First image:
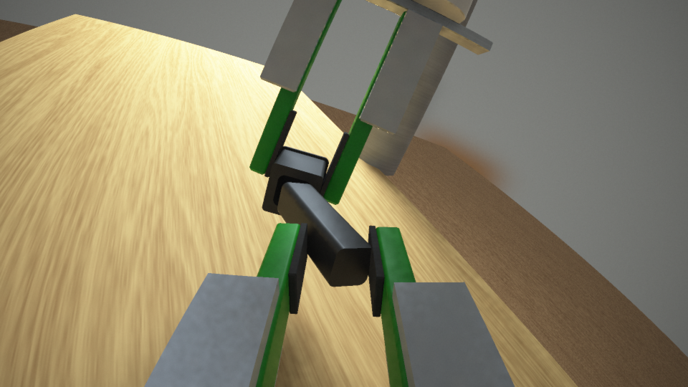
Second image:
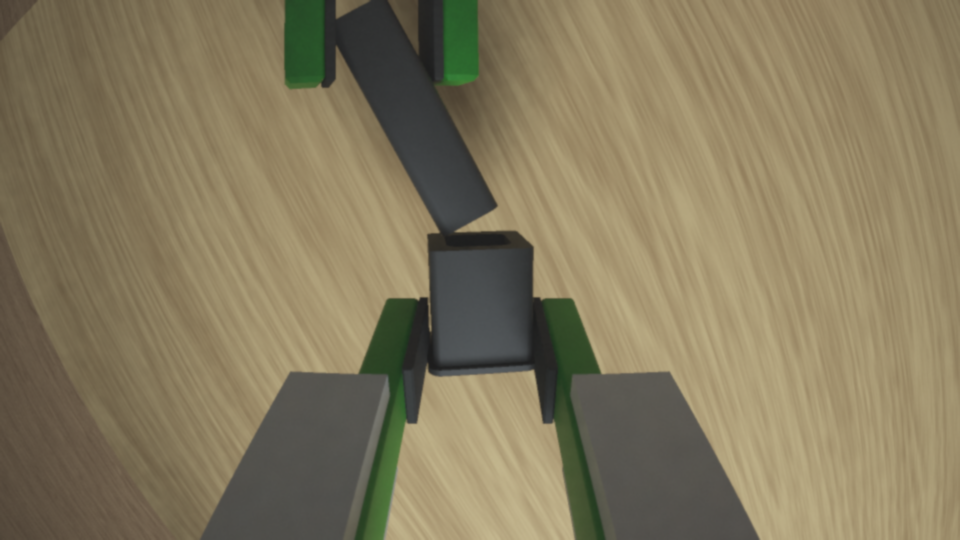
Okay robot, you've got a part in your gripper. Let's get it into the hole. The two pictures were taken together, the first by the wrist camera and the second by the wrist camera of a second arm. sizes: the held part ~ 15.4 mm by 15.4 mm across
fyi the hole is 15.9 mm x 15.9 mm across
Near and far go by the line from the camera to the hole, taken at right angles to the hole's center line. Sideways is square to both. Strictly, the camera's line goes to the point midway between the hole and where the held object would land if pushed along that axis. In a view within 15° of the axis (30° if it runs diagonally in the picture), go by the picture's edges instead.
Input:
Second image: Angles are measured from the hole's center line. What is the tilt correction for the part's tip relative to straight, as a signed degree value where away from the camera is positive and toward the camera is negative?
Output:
-4.6°
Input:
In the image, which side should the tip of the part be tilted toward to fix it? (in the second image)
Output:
Left
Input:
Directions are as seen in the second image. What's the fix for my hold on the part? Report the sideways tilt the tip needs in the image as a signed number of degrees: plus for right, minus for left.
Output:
-26.7°
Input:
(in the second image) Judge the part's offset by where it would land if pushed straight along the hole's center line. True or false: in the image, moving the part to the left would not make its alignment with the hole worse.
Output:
False
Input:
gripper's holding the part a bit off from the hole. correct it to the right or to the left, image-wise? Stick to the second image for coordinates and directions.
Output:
to the right
